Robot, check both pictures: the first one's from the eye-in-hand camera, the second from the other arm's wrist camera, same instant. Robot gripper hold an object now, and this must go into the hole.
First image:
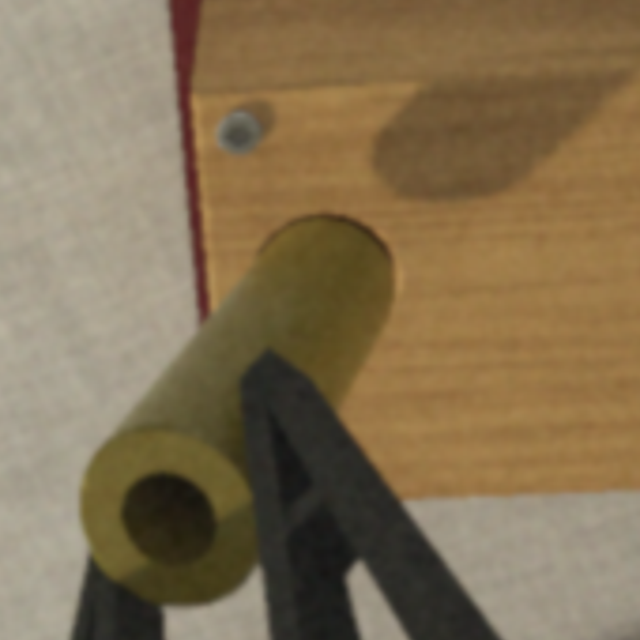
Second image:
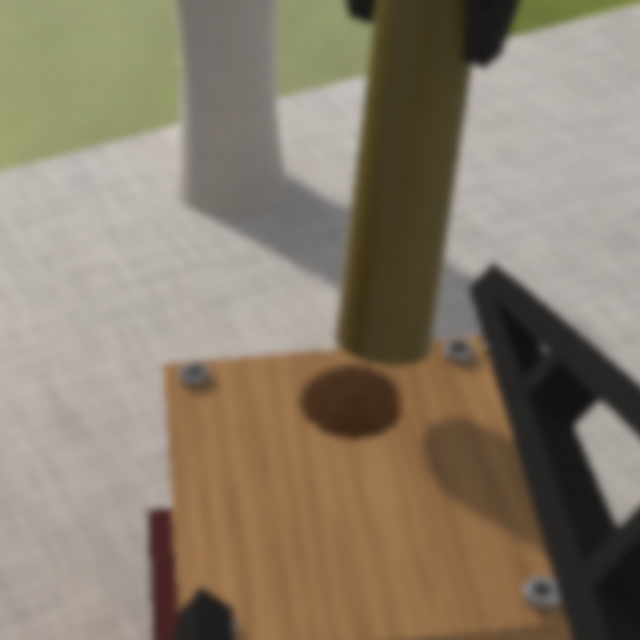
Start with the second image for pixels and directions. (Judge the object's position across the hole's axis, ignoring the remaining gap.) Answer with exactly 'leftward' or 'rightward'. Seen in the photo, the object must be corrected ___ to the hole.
leftward

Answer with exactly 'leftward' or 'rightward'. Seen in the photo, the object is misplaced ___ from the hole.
rightward

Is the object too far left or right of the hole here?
right

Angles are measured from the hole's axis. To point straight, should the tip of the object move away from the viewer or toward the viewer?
away

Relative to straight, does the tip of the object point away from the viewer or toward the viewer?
toward

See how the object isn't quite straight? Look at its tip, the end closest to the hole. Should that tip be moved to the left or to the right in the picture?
Right

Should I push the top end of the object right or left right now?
Left

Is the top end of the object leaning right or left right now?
Right

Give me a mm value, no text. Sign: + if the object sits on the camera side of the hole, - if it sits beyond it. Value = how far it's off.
-1.0
